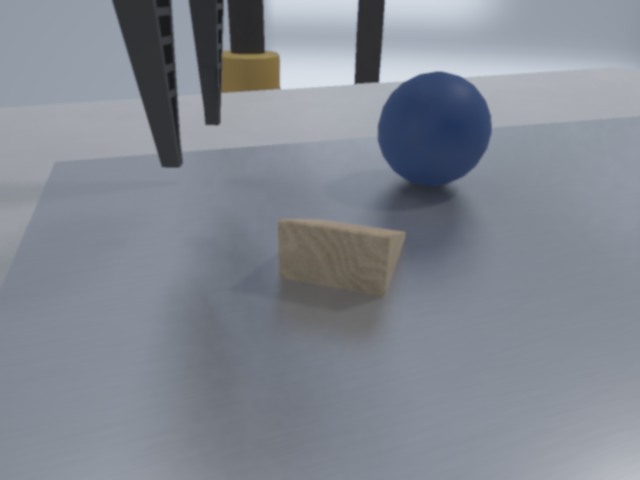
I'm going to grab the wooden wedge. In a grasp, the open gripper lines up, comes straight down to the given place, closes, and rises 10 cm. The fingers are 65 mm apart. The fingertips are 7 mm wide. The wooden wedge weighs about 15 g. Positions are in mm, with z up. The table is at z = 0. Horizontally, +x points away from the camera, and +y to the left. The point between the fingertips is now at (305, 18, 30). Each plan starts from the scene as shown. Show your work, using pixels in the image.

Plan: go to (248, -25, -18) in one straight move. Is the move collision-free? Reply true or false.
Path of the gripper's tip: (195, 142) to (280, 296)
Height above the table: 30 mm to -18 mm
After 54 mm, a finger hits the table at (222, 270).
Answer: false

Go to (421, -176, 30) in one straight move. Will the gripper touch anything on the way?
Path of the gripper's tip: (195, 142) to (514, 101)
Height above the table: 30 mm to 30 mm
After 106 mm, a finger hits the ball at (385, 131).
Answer: Yes
